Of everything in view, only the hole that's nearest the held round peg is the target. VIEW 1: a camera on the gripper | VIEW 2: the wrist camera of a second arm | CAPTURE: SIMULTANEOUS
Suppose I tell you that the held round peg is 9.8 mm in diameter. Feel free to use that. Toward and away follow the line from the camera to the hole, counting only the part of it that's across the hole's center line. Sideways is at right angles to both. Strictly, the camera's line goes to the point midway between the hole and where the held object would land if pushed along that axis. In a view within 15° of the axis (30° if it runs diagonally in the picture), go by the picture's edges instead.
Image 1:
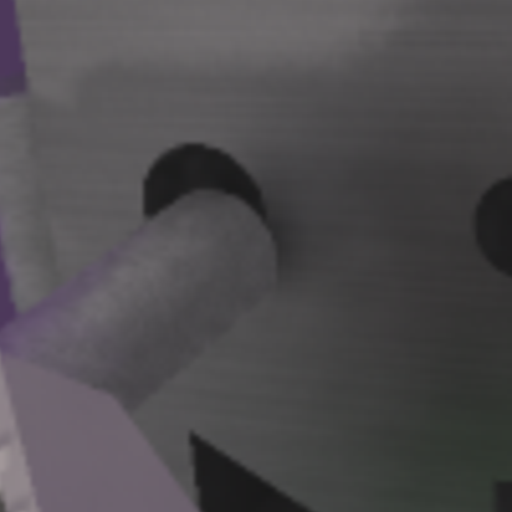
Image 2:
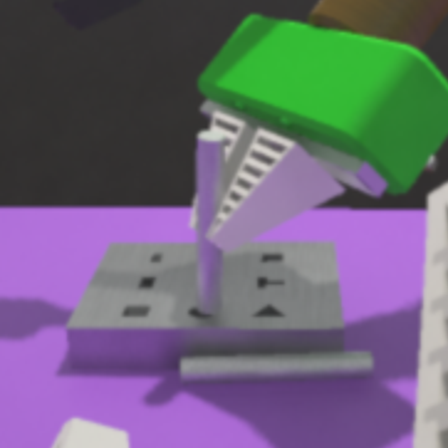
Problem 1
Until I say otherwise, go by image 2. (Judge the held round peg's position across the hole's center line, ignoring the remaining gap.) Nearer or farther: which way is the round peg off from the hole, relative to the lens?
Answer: Farther

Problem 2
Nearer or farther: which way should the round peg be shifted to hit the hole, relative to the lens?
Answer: Nearer

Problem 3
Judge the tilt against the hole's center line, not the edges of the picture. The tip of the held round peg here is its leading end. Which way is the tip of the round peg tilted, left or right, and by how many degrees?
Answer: Left, 3 degrees

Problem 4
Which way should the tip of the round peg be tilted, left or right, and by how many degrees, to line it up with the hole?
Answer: Right, 3 degrees

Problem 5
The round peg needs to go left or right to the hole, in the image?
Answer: Left

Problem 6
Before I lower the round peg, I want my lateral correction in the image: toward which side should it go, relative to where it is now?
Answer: The left.

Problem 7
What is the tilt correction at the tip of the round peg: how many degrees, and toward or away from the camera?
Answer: 5° toward the camera

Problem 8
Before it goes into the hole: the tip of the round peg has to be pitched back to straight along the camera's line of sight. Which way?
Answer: Toward the lens

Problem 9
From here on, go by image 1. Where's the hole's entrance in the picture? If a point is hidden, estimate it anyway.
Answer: (203, 209)

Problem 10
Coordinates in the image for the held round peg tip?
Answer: (223, 247)

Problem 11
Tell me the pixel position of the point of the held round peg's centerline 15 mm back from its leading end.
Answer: (112, 336)

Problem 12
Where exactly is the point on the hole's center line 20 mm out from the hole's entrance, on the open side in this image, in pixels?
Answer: (67, 313)

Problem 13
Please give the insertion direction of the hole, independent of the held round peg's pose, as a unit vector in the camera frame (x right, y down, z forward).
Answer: [0.55, -0.37, 0.74]

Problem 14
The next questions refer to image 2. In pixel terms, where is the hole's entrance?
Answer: (201, 311)

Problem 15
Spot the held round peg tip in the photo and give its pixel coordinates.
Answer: (209, 308)

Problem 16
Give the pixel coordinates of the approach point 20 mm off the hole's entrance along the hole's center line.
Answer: (199, 263)

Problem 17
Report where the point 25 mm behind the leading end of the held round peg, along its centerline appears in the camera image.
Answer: (210, 249)

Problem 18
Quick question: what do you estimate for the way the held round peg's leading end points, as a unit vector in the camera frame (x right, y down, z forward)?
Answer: [-0.03, 0.88, 0.47]

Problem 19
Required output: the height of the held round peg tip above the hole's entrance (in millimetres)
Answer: 0.6

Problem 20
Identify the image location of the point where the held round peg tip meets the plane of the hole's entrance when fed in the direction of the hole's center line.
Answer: (209, 310)

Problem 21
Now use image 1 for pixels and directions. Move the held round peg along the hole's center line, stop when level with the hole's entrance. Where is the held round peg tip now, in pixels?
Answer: (226, 244)
